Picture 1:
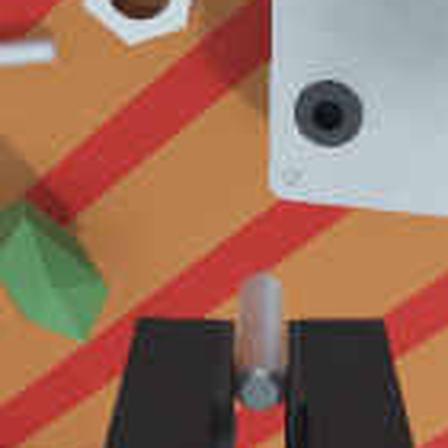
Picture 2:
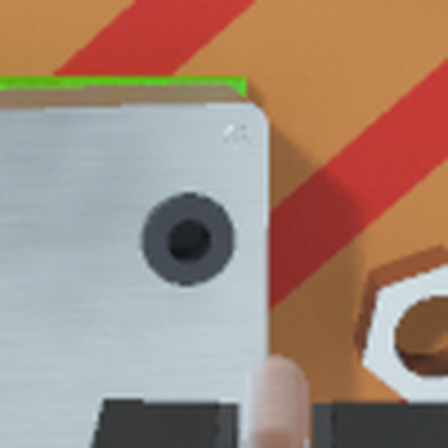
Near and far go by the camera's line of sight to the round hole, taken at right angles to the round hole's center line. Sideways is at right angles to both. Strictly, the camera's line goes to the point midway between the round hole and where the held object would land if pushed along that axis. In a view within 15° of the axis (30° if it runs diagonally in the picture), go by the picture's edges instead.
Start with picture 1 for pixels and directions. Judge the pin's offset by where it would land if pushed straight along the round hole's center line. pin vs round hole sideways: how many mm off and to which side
1.5 mm, right
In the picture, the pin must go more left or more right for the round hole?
More left
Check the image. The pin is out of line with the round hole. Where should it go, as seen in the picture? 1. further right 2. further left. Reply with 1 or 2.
2
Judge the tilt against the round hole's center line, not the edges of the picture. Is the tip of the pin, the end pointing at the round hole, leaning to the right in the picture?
No
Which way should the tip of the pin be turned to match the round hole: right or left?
Right
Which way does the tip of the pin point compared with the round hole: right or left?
Left
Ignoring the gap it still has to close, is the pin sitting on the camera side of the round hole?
No
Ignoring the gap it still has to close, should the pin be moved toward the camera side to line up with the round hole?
Yes
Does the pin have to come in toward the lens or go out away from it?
in
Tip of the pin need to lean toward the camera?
Yes
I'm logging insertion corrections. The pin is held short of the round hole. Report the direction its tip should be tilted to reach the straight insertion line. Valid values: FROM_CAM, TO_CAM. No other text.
TO_CAM
